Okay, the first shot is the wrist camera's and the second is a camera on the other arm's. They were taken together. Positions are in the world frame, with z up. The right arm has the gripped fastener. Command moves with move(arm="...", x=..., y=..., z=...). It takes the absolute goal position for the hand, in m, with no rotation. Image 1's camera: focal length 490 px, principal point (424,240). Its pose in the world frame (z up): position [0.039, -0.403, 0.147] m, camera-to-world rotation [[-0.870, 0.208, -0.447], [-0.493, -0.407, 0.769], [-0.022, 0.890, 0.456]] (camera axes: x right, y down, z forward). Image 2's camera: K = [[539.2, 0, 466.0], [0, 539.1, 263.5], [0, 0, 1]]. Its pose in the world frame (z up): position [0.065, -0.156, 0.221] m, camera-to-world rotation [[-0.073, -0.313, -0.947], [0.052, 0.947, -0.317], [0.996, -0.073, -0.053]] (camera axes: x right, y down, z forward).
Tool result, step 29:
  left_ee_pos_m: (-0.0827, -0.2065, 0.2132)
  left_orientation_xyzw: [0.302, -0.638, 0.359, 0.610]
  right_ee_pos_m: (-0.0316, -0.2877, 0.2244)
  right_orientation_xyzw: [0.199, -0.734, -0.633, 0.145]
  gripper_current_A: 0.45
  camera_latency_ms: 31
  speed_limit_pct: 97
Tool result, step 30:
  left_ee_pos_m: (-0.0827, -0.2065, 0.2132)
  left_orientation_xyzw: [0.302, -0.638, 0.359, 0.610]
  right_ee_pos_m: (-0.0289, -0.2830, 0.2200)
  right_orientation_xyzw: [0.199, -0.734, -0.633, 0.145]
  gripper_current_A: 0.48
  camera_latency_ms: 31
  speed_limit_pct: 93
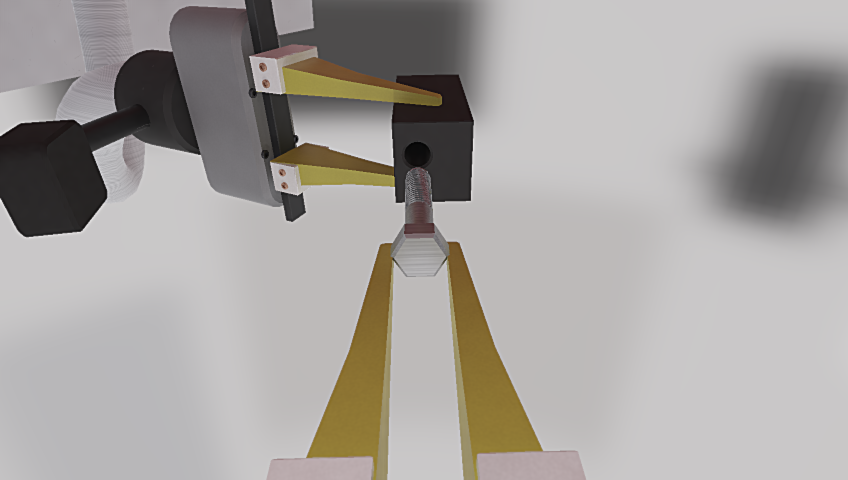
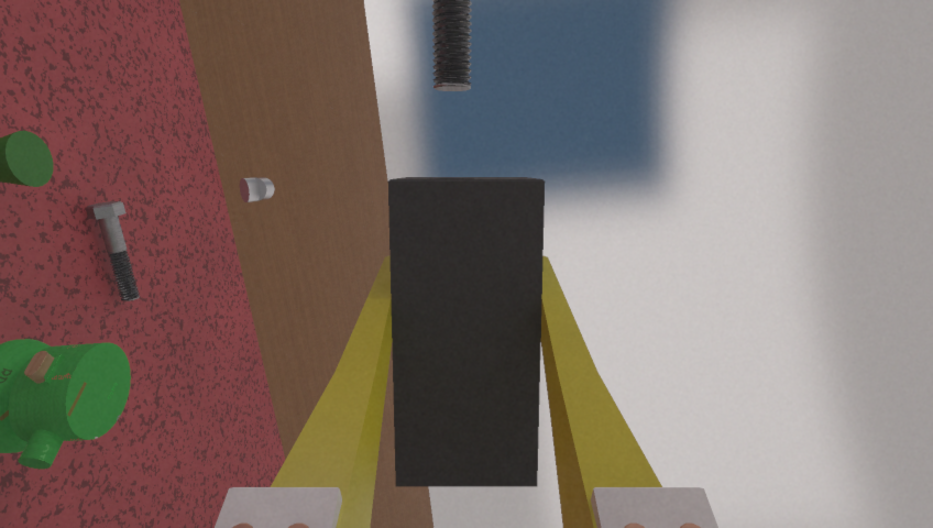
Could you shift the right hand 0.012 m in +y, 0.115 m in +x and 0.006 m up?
move(arm="right", x=0.0861, y=-0.2710, z=0.2260)
